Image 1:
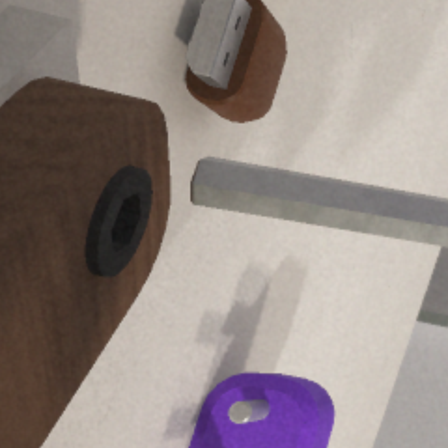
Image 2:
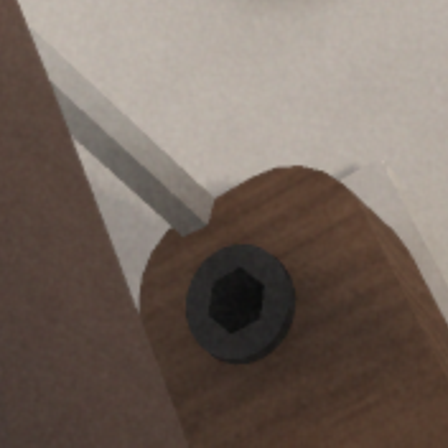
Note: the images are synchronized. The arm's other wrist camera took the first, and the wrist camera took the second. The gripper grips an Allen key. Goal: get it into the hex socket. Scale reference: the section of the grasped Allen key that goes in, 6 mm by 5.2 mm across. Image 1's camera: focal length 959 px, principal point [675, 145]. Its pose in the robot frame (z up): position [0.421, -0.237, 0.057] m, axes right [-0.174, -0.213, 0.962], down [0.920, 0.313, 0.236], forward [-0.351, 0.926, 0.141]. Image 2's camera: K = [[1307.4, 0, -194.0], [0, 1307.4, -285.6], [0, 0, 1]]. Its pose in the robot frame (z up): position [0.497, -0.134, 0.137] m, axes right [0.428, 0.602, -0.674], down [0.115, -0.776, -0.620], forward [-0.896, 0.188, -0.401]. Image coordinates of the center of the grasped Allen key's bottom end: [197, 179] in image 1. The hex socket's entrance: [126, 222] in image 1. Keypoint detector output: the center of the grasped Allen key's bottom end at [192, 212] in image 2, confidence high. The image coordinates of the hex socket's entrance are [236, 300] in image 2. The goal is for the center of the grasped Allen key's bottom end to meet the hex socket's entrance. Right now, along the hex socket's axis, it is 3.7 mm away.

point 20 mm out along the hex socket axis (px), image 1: [320, 264]
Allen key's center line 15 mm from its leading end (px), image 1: [335, 203]
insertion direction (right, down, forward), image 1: [-0.96, -0.24, -0.14]
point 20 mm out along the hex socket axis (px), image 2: [122, 207]
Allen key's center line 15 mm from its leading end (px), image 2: [107, 134]
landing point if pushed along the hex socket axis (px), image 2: [211, 228]
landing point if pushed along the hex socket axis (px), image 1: [163, 172]
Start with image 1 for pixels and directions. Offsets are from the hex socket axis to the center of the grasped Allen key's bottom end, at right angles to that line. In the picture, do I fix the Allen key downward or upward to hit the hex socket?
Fix it downward in the picture.
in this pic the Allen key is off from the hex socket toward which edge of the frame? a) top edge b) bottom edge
a
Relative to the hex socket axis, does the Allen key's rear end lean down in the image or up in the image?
up
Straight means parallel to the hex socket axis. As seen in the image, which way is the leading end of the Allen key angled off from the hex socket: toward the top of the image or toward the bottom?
bottom
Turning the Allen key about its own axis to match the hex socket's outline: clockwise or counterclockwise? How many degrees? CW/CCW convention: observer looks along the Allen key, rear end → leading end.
5 degrees counterclockwise
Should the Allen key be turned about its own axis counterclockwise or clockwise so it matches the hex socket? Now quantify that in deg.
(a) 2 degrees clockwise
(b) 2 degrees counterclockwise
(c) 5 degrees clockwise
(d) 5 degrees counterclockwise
d
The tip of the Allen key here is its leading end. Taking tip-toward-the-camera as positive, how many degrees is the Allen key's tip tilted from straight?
3 degrees
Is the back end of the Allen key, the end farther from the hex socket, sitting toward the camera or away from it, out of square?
Away from it
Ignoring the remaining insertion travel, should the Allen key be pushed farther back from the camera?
No.
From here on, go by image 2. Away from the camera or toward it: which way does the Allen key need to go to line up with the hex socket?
toward
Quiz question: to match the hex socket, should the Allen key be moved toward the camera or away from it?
Toward it
